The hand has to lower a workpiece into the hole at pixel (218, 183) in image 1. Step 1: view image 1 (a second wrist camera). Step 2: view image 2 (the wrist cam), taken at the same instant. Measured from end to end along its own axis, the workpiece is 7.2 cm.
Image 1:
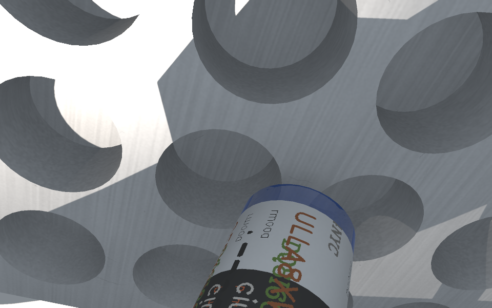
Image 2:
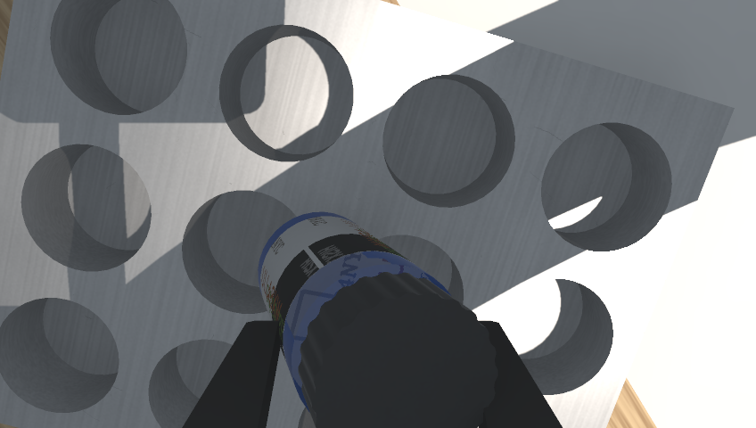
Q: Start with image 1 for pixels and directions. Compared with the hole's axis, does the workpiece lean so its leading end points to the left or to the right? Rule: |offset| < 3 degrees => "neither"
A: Right
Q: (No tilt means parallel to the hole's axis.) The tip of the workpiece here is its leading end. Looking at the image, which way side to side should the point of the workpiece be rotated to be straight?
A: Left
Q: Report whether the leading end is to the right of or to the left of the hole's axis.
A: Right
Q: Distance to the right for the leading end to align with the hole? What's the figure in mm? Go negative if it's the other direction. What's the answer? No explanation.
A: -23.3
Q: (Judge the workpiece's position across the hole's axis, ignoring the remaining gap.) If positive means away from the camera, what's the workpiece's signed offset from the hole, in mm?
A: +11.2 mm
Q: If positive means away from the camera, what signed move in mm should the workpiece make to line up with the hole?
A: -11.2 mm
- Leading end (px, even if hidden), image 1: [297, 225]
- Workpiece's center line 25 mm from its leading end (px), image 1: [276, 295]
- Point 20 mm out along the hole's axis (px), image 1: [211, 234]
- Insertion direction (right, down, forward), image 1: [0.02, -0.56, 0.83]
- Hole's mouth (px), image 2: [400, 296]
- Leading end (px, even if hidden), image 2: [316, 268]
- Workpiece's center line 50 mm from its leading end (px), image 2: [369, 335]
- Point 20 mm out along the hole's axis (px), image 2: [404, 322]
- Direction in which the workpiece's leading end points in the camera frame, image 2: [-0.30, -0.16, 0.94]
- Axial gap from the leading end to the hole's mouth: 5.5 mm
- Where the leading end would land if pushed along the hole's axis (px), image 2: [318, 263]
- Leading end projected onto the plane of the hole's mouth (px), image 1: [296, 212]
